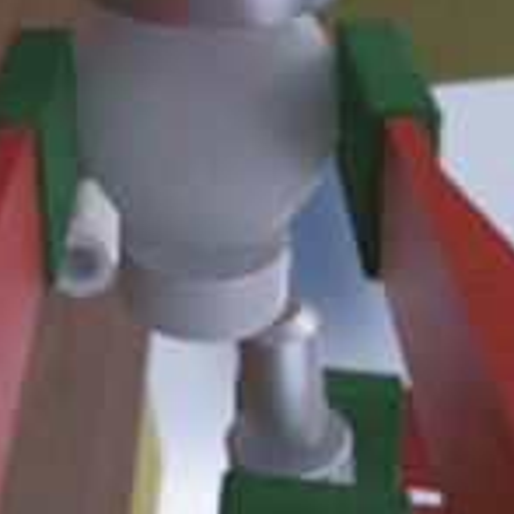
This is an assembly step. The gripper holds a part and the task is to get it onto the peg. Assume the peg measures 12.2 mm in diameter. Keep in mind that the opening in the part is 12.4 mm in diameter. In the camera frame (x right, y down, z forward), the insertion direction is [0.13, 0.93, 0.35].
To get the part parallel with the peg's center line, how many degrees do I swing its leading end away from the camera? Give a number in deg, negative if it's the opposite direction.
-4
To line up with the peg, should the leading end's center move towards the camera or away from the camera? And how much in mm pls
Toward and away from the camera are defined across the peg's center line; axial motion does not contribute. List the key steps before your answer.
Leading end at (201, 290), peg at (273, 308)
Gap along the axis ≈ 12.5 mm
Pushed straight on, it lands at (212, 370)
Its miss has a component of 56.1 px towards the camera
Scale that way ≈ 4.32 px/mm
Offset = 56.1 / 4.32 = 13.0 mm
Answer: Away, 13.0 mm
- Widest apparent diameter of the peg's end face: 57 px
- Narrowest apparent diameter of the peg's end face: 32 px
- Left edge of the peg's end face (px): (245, 311)
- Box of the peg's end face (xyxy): [245, 292, 302, 325]
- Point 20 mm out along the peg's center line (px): (261, 185)
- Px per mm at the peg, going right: 7.0
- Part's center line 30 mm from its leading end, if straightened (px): (175, 77)
